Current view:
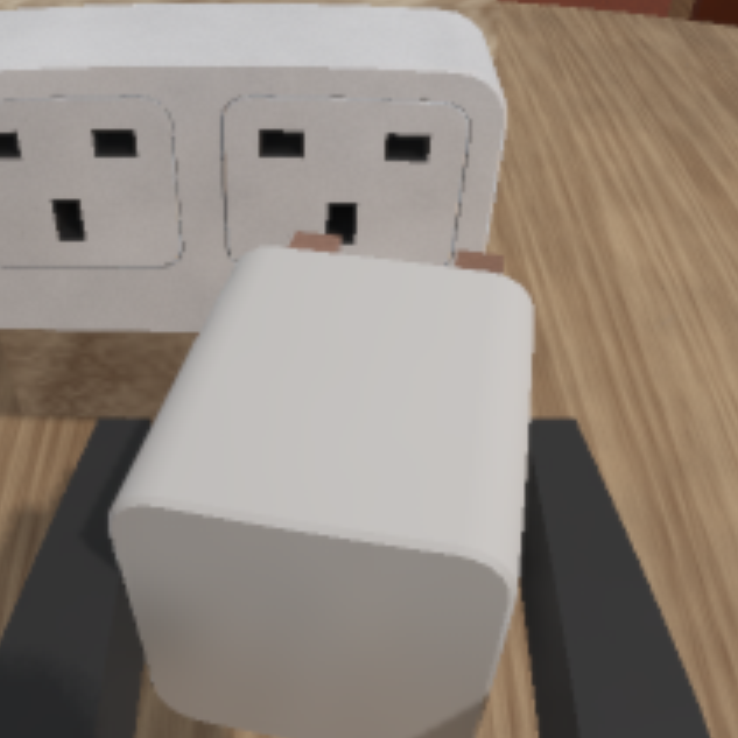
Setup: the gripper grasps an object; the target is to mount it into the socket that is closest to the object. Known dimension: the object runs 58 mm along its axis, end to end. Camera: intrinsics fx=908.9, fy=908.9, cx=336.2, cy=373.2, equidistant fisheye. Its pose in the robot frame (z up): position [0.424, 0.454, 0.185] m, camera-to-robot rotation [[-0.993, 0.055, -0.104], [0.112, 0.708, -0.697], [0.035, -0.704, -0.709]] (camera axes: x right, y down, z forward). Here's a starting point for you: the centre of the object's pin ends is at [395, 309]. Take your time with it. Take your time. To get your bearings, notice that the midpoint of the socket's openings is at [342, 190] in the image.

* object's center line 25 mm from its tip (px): [365, 429]
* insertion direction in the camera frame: [0.00, -0.71, 0.70]
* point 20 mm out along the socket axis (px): [343, 257]
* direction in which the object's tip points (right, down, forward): [0.20, -0.63, 0.75]
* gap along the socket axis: 41.4 mm
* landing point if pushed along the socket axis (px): [383, 156]
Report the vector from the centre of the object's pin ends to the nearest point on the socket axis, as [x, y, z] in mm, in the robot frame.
[6.9, -0.8, -7.6]
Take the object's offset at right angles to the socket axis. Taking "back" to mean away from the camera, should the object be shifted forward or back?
back
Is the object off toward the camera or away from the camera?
toward the camera
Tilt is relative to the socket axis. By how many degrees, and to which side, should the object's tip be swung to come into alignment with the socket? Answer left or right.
11 degrees, left
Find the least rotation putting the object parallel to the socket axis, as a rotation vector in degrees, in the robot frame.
[-5, 1, 11]
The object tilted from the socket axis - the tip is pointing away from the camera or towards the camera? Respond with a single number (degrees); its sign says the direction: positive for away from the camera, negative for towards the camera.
+6
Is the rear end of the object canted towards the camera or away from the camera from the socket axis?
towards
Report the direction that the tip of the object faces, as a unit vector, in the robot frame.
[-0.31, -0.95, -0.08]
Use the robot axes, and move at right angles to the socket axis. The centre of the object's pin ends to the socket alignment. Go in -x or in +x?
+x
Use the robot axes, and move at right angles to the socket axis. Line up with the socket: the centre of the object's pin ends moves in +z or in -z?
-z
